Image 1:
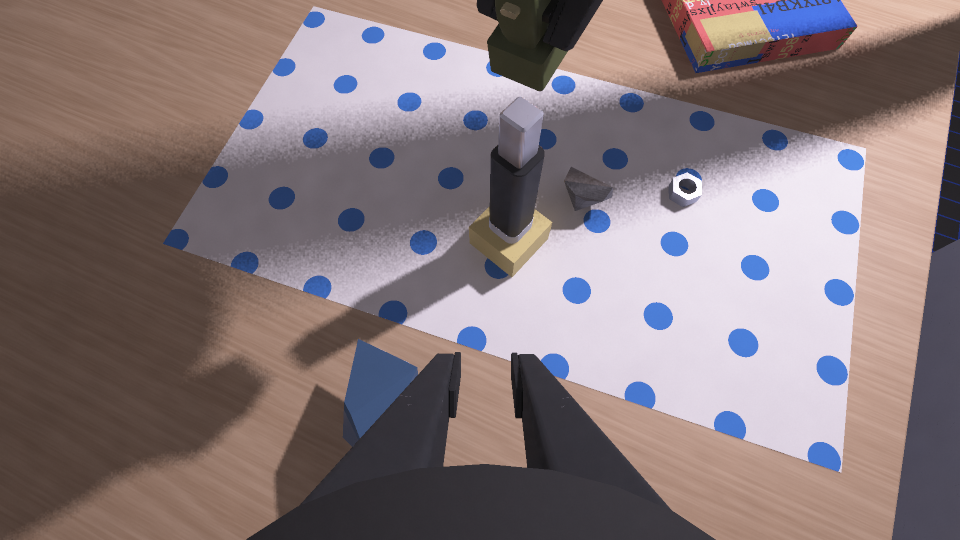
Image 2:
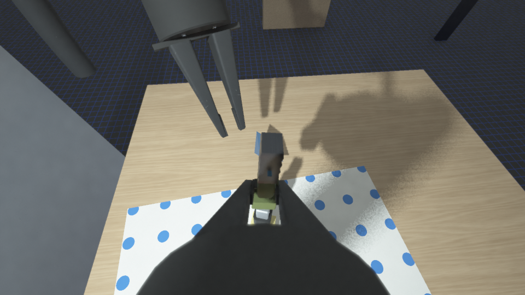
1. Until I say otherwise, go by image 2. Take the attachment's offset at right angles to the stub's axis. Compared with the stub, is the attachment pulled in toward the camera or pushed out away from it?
Pulled in
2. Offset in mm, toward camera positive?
1.6 mm
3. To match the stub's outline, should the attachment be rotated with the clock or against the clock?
with
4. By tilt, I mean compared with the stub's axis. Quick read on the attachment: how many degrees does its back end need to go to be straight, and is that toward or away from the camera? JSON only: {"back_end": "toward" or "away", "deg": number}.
{"back_end": "toward", "deg": 7}
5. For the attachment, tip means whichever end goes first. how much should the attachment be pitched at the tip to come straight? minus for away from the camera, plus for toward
-7°
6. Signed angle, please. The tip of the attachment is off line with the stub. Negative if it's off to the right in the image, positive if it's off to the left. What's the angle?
3°
